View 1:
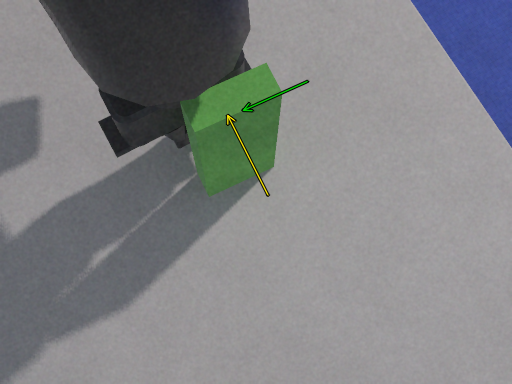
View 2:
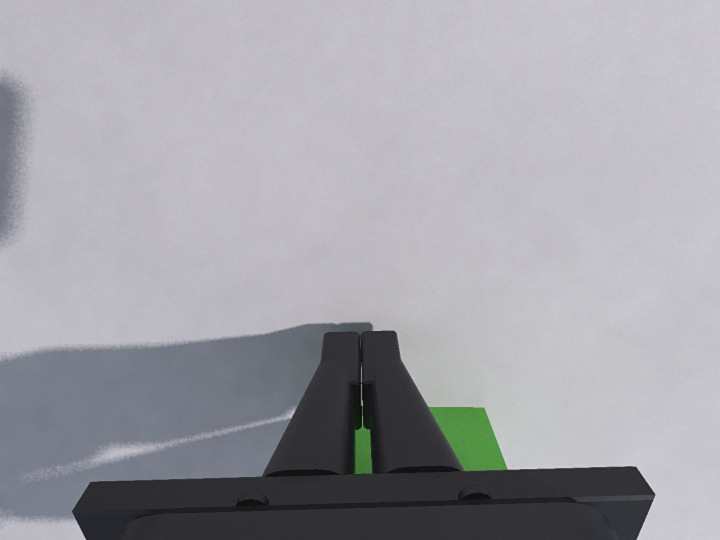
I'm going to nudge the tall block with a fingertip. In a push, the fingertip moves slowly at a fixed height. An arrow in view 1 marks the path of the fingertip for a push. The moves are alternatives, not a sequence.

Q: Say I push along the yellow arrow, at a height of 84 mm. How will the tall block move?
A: It starts to tip over.

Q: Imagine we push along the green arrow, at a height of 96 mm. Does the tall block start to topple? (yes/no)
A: yes
